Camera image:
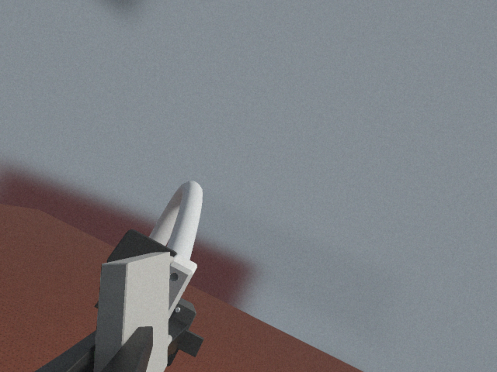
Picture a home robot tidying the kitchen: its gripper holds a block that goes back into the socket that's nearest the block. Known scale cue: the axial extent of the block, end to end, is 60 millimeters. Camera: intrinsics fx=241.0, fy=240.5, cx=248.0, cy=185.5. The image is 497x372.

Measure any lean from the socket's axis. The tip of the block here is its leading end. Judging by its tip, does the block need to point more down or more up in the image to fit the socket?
up

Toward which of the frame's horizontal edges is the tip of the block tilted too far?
Toward the bottom edge

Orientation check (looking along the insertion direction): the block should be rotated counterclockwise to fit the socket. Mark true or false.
False

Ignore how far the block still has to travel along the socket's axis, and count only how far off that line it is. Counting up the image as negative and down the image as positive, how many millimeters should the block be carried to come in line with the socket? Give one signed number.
+12.7 mm

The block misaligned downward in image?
No

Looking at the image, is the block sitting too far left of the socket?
No

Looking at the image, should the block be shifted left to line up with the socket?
Yes
